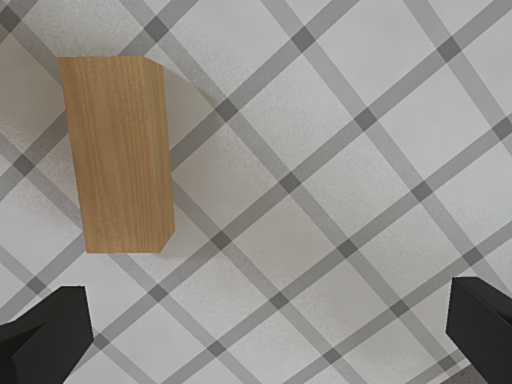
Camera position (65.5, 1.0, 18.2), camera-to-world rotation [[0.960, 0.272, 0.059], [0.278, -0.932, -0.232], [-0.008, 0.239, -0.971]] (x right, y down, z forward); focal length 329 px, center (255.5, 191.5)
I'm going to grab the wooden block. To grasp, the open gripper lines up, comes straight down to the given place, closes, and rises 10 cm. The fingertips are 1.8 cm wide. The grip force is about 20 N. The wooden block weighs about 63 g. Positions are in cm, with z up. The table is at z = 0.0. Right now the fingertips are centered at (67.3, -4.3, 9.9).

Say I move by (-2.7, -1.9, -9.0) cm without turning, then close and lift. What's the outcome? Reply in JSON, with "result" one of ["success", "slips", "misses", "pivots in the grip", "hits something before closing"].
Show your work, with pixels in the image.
Open fingertips: (117, 234) and (299, 229)
Their height above the table: 0.9 cm
Way in: a finger hits the wooden block at (98, 253).
Answer: {"result": "hits something before closing"}

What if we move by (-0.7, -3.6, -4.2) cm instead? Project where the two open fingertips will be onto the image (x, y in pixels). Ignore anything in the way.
(109, 322) and (345, 317)

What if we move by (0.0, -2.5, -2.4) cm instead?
(111, 331) and (384, 325)

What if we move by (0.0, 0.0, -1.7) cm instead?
(115, 283) and (419, 276)

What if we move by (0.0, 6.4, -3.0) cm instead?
(165, 98) and (478, 88)

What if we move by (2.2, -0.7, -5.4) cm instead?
(193, 268) and (420, 263)

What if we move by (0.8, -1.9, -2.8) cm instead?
(139, 317) and (406, 312)
